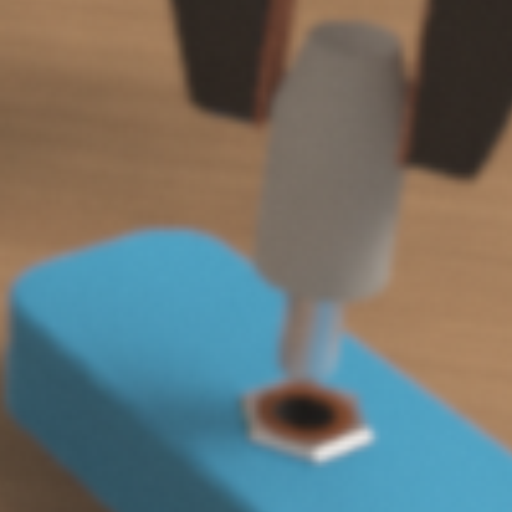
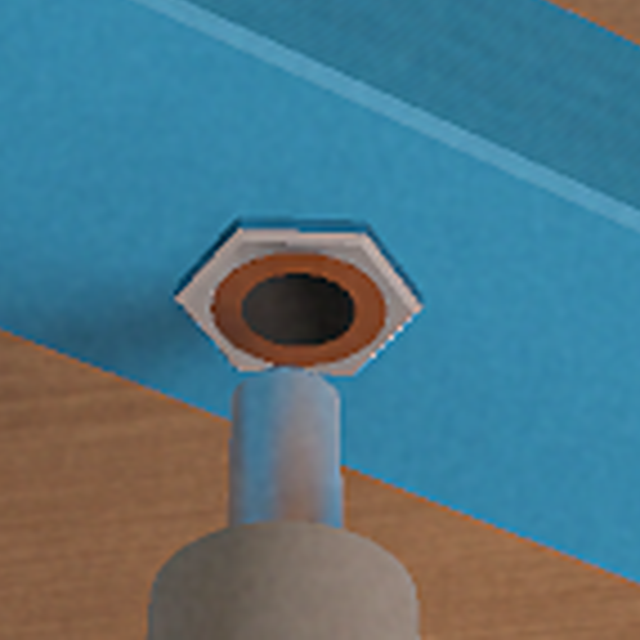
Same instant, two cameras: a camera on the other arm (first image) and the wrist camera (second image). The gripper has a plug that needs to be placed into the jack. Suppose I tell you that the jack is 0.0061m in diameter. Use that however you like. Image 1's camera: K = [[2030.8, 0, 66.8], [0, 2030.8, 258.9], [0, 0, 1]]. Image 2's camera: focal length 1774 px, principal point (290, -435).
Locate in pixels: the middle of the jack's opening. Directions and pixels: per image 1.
(304, 413)

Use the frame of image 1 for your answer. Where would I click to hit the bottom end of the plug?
(303, 370)

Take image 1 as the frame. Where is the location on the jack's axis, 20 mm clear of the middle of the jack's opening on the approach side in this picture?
(327, 227)

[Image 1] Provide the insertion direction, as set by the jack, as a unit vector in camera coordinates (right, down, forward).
[-0.04, 0.86, 0.52]

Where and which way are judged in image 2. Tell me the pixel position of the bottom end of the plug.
(285, 389)

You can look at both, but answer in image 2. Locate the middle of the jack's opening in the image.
(298, 310)

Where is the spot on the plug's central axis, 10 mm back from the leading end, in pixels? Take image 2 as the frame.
(283, 582)

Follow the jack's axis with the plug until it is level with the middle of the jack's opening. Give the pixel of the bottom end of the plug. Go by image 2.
(287, 310)

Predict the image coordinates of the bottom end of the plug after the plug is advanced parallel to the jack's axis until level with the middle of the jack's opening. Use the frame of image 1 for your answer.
(298, 411)

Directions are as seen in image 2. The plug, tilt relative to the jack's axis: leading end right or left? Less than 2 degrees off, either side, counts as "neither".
neither
